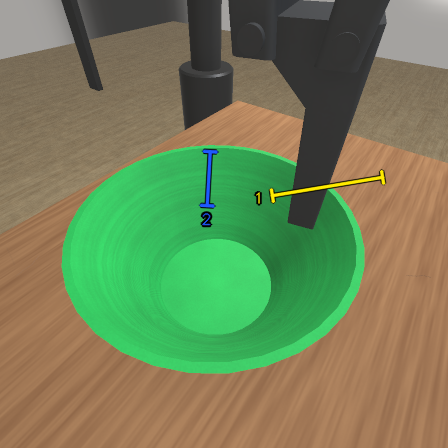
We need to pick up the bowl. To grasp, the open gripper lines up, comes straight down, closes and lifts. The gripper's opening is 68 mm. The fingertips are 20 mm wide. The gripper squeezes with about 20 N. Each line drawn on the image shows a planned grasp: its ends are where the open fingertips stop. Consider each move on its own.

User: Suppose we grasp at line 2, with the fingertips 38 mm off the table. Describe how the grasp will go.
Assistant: It swings in the fingers, since they grip too far from its center of mass.

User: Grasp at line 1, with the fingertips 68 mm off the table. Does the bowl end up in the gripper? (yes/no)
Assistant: no
